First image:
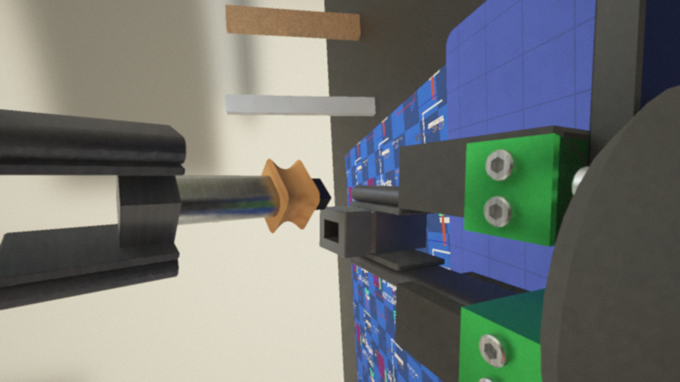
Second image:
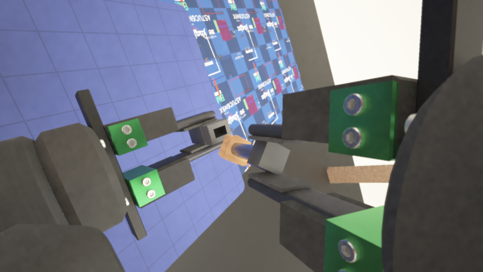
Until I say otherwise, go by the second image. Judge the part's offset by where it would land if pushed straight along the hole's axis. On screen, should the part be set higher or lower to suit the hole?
higher
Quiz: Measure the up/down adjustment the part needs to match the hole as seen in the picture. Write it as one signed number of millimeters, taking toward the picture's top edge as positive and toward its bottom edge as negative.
+12 mm
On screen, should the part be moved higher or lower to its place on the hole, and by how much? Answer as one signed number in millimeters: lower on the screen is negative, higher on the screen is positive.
+12 mm
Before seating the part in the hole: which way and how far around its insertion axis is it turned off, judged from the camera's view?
clockwise 43°
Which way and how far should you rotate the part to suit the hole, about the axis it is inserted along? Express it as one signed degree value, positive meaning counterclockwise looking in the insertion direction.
+43°
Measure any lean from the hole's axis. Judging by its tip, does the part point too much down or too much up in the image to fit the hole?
up
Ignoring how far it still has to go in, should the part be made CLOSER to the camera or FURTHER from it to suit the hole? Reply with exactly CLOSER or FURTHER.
CLOSER
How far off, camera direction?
5 mm too far from the camera.
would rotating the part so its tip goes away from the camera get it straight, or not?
no
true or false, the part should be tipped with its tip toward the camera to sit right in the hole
true
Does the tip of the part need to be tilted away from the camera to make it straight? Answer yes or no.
no
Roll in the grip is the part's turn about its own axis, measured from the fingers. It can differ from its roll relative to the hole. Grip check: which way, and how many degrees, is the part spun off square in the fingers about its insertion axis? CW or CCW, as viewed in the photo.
CW 25°
